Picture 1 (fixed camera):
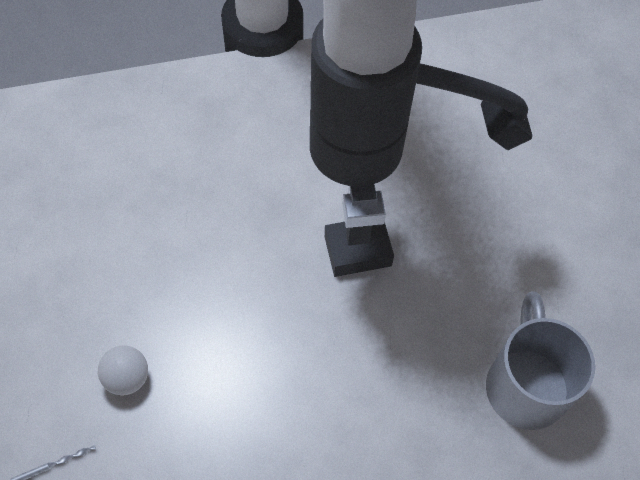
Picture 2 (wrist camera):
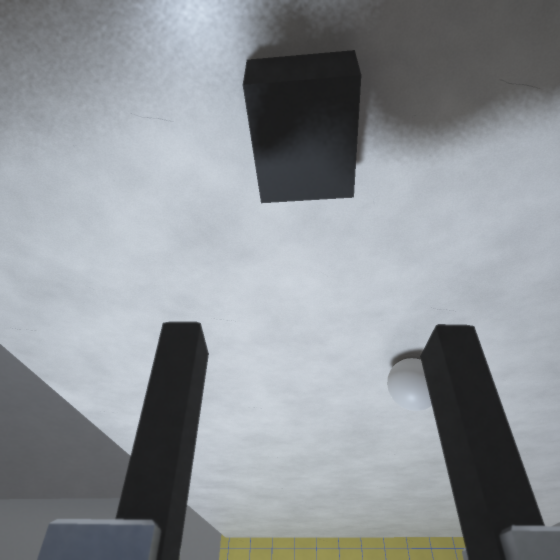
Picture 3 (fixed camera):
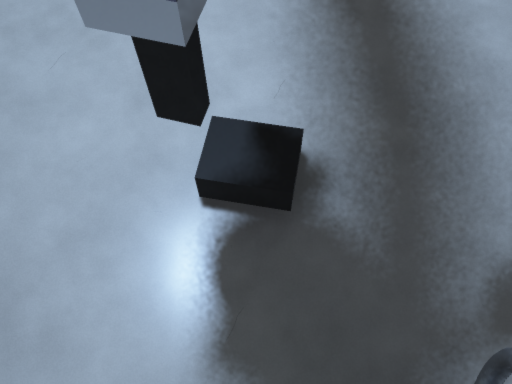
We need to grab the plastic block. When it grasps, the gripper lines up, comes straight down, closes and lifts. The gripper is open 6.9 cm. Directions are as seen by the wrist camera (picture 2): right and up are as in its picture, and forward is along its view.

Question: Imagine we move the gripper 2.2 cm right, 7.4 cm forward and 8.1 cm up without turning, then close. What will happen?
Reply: A finger hits the plastic block on the way in.

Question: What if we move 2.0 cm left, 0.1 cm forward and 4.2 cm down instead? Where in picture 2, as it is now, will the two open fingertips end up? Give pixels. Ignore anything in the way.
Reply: (143, 465) and (361, 468)

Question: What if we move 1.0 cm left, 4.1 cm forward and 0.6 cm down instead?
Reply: (198, 336) and (366, 338)

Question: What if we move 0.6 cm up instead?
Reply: (205, 314) and (426, 316)

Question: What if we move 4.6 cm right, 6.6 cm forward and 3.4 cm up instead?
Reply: (328, 245) and (474, 246)
